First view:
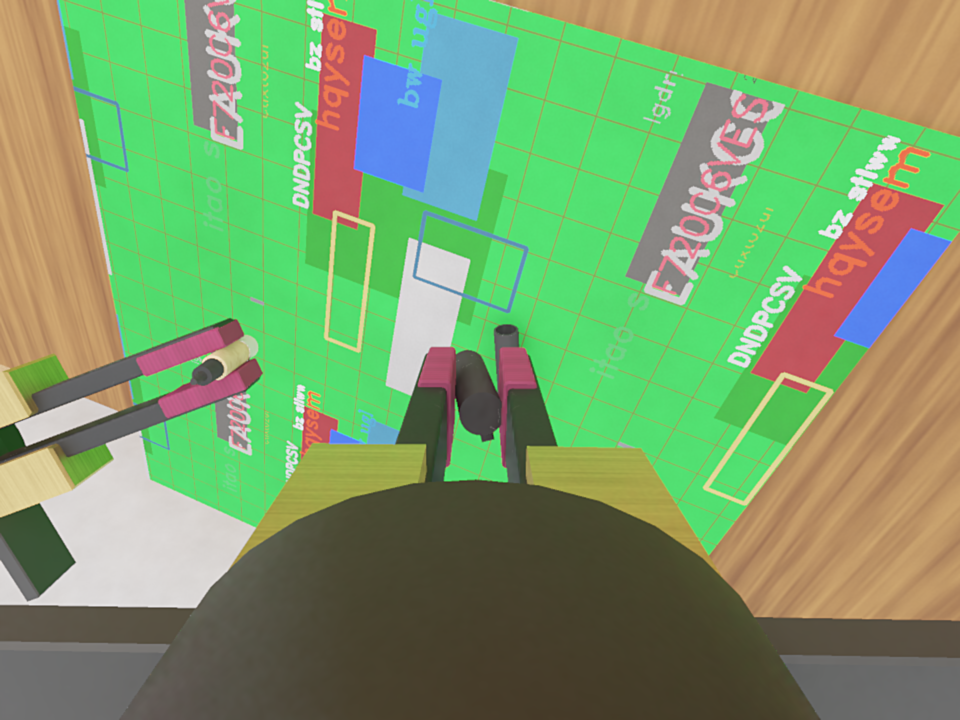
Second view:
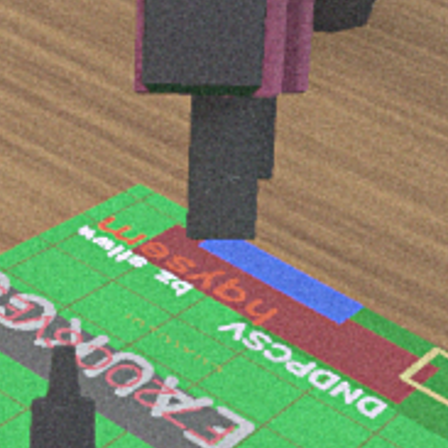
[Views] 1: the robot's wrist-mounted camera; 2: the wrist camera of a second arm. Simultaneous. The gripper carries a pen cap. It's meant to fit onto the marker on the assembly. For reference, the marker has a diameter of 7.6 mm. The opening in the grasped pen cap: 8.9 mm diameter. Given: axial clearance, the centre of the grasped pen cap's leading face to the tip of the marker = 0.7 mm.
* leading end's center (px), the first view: (467, 366)
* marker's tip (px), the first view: (193, 381)
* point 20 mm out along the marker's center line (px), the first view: (161, 403)
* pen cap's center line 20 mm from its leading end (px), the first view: (472, 383)
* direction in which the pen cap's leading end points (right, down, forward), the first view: [-0.09, -0.24, 0.97]
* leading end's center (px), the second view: (220, 239)
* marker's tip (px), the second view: (64, 345)
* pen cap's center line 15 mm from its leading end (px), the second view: (224, 142)
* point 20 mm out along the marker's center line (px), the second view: (68, 149)
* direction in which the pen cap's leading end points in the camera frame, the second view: [-0.02, 0.97, 0.24]
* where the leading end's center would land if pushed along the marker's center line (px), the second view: (220, 243)
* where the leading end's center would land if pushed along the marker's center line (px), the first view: (467, 365)
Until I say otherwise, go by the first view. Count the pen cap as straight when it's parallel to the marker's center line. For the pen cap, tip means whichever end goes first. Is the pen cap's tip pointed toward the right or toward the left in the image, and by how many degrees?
Toward the left, 6°
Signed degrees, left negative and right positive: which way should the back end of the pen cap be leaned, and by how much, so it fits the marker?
-6°
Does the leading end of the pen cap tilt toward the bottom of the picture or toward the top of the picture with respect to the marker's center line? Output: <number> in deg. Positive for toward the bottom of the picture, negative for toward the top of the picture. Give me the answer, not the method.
2
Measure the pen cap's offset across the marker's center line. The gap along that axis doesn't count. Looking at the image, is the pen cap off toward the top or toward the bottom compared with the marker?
It's off toward the top of the image.
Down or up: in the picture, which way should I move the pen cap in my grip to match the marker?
down
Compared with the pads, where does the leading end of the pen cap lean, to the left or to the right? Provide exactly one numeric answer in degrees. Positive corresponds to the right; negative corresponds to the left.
-6
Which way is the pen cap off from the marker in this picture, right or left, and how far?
Right, 89.1 mm
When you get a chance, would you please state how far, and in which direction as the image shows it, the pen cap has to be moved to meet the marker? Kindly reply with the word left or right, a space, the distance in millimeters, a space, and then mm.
left 89.1 mm
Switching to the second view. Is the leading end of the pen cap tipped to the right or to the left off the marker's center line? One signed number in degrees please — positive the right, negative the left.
0
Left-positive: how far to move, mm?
19.3 mm
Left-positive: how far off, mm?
-19.3 mm
